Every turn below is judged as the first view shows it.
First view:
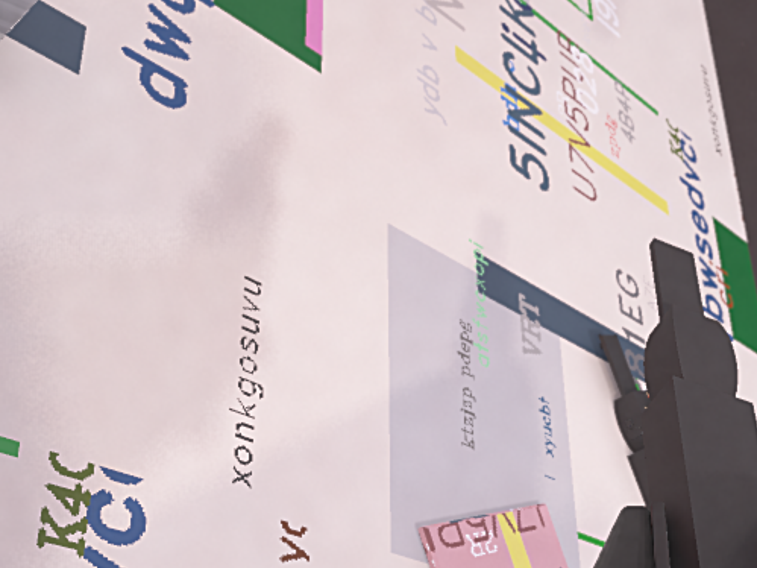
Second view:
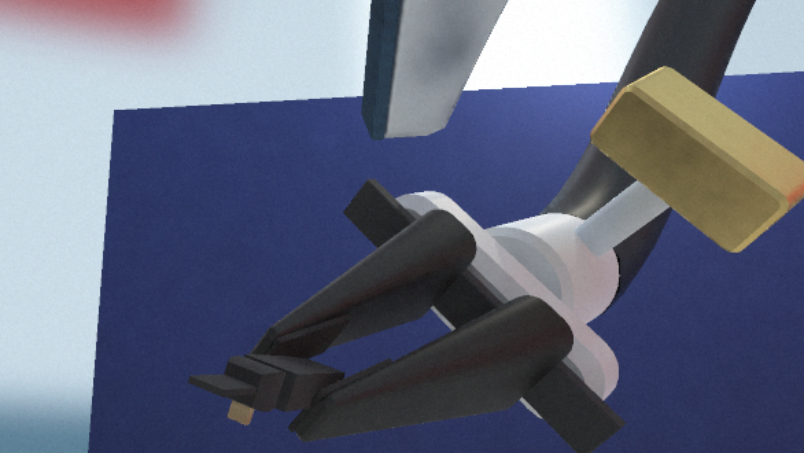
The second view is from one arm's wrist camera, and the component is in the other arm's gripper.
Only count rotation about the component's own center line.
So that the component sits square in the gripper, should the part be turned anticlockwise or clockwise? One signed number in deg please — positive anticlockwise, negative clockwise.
29

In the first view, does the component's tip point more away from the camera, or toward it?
Away
